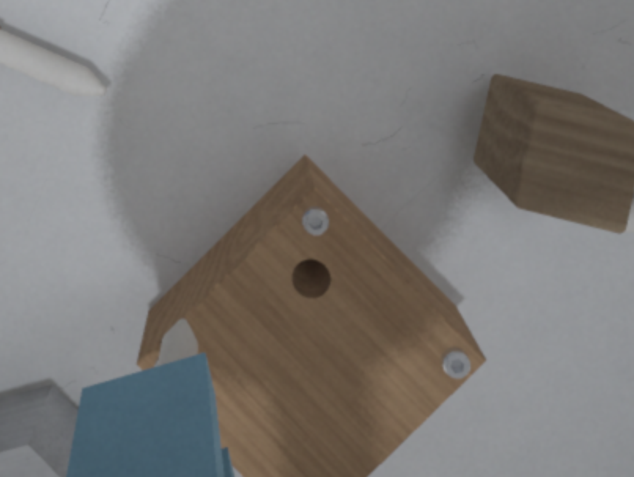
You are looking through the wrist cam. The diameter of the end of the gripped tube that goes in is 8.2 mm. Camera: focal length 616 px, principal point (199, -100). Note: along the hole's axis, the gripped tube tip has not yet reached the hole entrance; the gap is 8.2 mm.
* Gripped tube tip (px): (183, 322)
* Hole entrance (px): (311, 278)
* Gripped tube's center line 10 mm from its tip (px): (178, 354)
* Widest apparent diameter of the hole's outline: 40 px
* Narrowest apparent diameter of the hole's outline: 38 px
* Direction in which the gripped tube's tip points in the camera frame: [0.07, -0.02, 1.00]
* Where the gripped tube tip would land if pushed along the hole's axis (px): (185, 301)
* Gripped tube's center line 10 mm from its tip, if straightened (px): (179, 353)
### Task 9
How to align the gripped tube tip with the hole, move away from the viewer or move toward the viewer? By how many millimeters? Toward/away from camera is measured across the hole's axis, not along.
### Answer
Toward, 5.7 mm
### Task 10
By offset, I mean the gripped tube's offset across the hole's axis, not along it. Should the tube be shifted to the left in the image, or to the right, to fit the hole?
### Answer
It should be shifted to the right.
